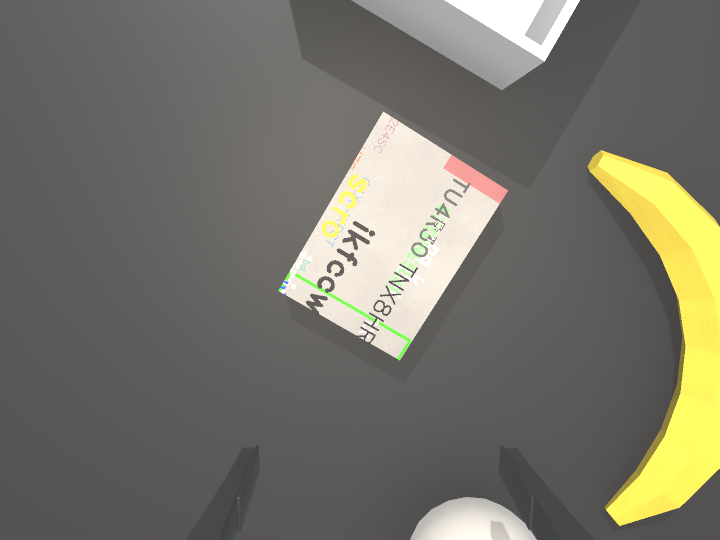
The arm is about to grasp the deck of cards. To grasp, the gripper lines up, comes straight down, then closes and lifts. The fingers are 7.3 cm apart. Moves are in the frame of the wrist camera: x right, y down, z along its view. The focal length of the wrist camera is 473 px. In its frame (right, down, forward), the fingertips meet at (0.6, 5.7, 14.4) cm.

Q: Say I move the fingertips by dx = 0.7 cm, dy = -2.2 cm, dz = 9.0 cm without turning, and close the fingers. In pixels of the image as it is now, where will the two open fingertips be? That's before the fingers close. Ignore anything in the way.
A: (312, 340) and (460, 341)

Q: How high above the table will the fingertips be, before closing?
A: 1.0 cm

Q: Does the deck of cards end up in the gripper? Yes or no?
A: No

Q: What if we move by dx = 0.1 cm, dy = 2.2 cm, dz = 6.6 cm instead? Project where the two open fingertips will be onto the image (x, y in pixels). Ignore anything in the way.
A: (293, 449) and (457, 450)

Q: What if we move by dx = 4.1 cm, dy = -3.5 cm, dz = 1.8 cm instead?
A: (391, 334) and (604, 336)
